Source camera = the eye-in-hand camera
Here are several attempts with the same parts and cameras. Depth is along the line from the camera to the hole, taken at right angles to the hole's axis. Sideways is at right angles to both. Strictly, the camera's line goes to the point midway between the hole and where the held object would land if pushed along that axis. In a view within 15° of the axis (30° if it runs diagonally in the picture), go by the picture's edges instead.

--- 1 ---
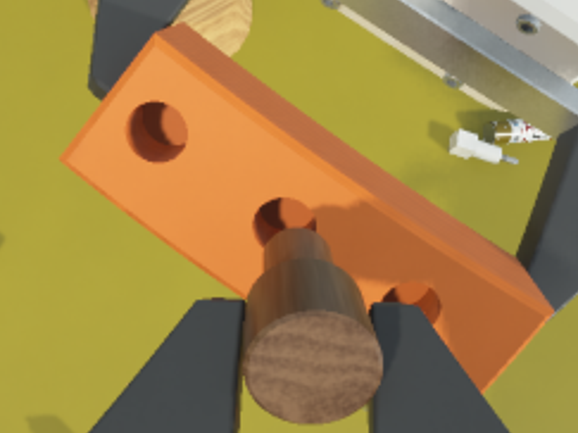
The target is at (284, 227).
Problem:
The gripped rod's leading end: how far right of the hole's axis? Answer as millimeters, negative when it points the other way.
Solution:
2.2
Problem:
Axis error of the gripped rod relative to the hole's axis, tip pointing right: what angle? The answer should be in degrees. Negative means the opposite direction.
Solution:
-4.1
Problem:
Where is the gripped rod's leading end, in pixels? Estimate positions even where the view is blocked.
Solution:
(296, 255)

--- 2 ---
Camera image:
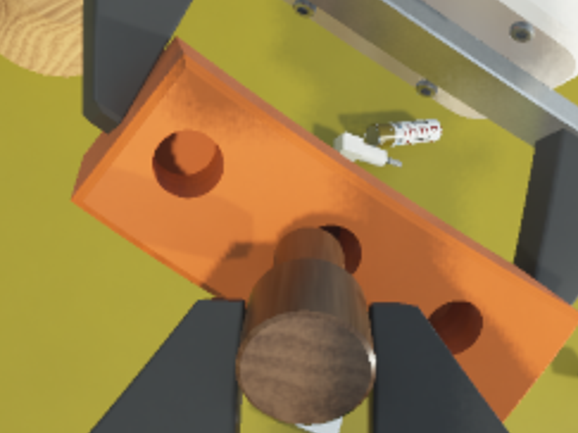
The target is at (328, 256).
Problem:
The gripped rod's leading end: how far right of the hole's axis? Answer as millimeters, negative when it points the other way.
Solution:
-2.3
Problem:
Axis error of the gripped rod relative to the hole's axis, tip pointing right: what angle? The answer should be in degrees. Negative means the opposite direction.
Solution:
10.5
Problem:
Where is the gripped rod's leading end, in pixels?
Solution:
(308, 255)

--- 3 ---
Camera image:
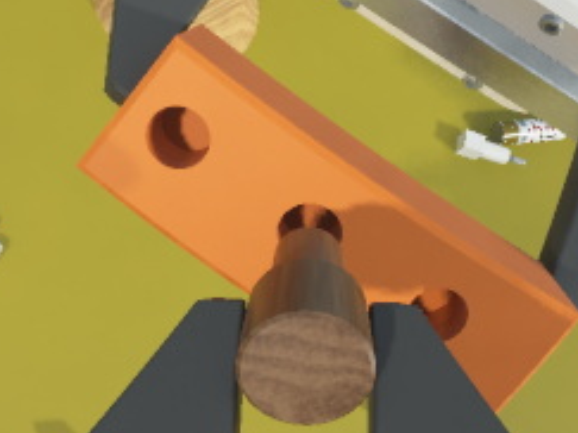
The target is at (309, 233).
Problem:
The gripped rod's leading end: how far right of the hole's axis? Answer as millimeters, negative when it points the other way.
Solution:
0.0
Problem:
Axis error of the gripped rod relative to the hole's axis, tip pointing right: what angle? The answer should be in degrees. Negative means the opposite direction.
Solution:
0.0
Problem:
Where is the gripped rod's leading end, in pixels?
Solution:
(308, 255)

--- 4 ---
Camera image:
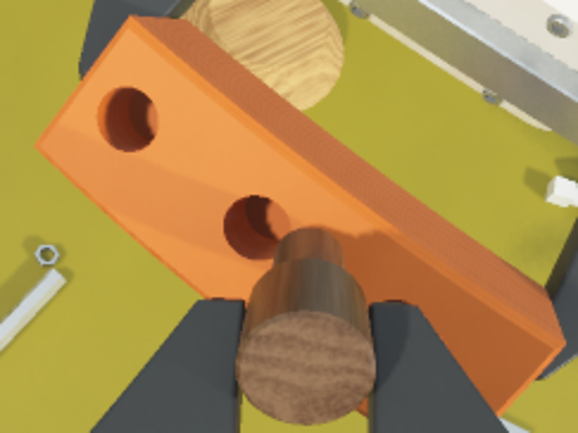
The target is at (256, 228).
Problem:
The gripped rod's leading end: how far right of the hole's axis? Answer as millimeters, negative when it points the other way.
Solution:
7.7
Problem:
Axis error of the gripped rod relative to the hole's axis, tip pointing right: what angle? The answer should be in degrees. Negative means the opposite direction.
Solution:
-9.2
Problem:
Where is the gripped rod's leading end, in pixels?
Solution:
(308, 255)

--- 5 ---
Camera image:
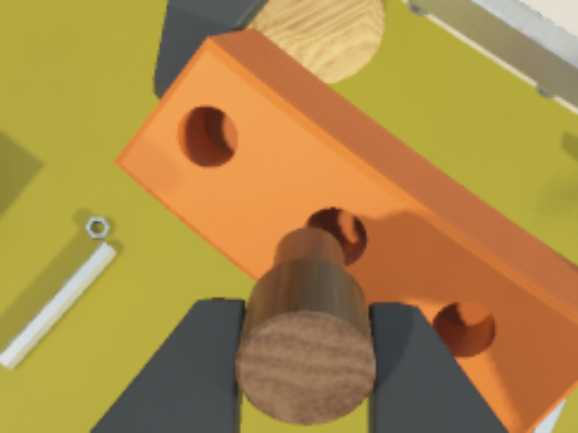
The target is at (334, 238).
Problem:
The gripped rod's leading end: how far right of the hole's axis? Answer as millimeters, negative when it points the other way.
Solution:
-1.8
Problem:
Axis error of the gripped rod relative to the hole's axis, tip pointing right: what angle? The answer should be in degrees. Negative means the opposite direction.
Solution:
-10.4
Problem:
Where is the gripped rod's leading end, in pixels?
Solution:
(308, 255)

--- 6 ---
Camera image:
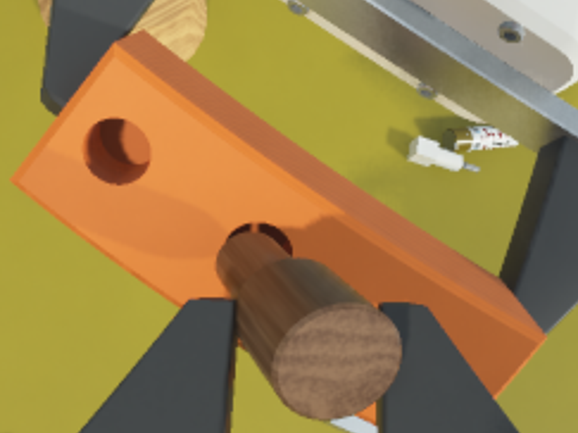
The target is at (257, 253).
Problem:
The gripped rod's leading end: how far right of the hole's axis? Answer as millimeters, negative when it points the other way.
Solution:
-1.5
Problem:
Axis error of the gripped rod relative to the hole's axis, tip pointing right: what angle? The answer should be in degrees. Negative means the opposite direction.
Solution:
-16.3
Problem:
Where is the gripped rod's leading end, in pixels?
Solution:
(247, 260)

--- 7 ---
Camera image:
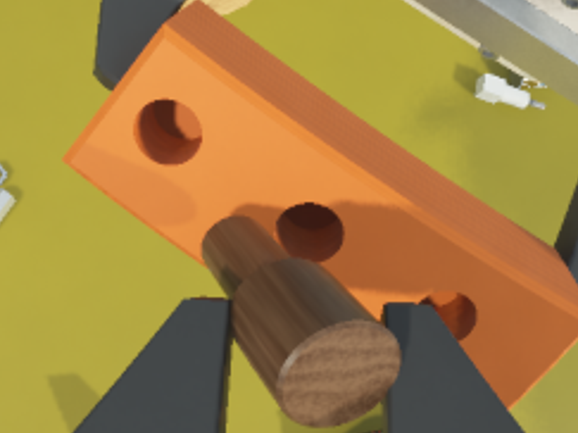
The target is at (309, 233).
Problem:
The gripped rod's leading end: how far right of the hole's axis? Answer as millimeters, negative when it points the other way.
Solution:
-10.4
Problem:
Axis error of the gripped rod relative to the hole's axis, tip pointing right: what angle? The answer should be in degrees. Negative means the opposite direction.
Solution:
-25.3
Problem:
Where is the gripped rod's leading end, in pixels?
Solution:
(231, 242)

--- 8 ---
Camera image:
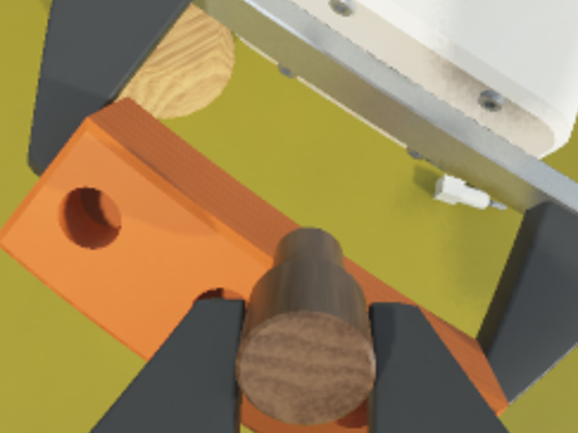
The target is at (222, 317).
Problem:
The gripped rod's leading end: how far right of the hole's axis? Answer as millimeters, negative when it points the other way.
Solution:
10.8
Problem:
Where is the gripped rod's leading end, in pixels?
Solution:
(308, 255)
